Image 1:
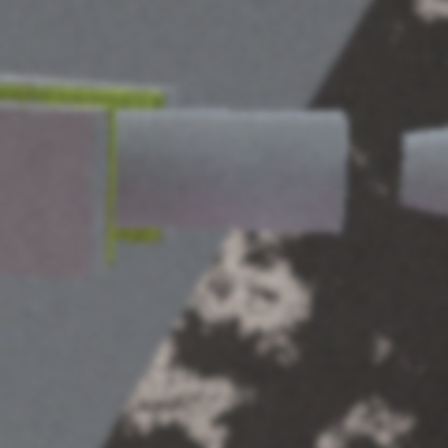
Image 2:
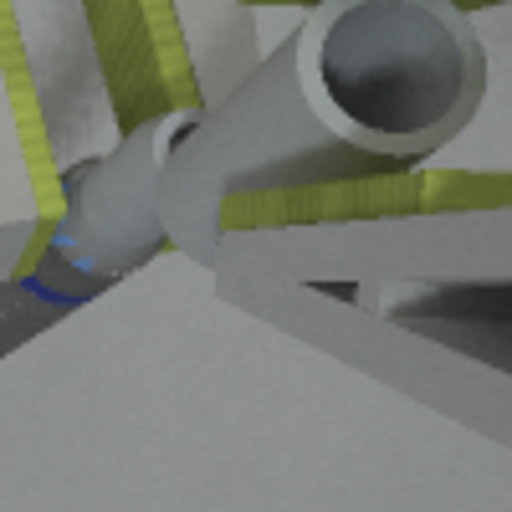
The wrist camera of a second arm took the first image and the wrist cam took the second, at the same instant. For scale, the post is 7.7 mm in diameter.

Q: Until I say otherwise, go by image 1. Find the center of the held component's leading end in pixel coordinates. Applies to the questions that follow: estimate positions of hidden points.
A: (342, 172)
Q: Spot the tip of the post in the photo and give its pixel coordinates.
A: (403, 170)
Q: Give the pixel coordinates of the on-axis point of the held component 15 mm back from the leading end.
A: (176, 169)
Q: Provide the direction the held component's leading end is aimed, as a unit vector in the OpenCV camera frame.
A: [0.99, 0.04, -0.15]
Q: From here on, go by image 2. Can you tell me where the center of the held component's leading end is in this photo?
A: (233, 200)
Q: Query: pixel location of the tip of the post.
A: (194, 149)
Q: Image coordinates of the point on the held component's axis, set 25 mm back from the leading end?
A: (372, 82)
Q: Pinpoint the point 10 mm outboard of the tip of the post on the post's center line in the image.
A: (241, 113)
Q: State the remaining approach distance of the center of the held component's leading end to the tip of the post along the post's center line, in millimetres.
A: 5.2 mm
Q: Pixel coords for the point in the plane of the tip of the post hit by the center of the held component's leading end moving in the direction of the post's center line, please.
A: (209, 216)
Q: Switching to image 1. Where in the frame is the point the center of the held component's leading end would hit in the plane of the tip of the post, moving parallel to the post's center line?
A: (402, 174)
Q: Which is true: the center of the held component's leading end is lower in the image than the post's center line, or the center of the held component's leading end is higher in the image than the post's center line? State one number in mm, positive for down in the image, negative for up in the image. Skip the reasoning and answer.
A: +0.4
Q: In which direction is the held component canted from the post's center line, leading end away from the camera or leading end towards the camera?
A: away
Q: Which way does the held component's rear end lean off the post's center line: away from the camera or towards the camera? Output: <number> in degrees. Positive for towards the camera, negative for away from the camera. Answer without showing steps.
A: +3.6
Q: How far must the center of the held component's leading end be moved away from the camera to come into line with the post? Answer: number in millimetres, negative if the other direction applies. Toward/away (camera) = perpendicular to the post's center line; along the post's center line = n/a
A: -5.0
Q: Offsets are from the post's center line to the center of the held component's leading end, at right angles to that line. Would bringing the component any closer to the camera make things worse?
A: No
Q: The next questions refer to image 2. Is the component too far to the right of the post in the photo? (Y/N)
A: Y
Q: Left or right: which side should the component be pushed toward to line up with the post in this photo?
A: left
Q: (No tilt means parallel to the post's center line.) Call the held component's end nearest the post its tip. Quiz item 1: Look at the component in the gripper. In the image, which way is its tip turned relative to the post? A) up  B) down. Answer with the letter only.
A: B
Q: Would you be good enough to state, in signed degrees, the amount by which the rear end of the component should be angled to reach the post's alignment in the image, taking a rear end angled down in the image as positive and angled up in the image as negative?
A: +3.7°
